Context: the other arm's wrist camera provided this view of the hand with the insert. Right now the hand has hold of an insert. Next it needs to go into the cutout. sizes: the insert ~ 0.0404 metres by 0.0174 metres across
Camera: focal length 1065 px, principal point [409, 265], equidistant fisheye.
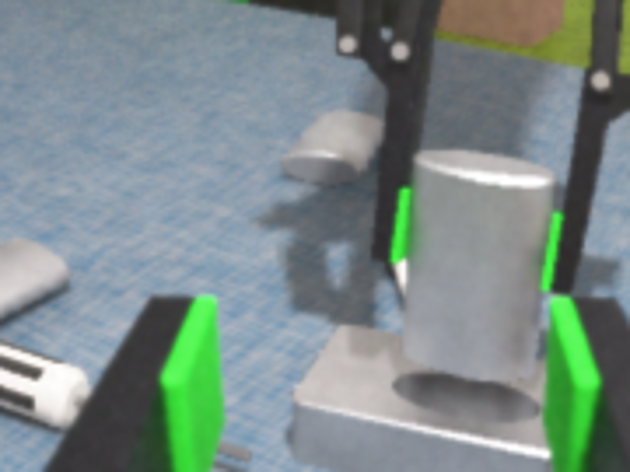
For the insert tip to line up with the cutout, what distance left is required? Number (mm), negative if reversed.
-1
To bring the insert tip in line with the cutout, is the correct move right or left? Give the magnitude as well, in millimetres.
1 mm right
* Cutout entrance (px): [466, 396]
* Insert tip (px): [466, 364]
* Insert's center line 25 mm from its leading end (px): [473, 291]
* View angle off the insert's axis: 57°
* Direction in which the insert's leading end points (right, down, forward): [-0.06, 0.88, 0.47]
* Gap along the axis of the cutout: 11 mm
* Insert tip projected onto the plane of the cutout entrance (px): [463, 395]
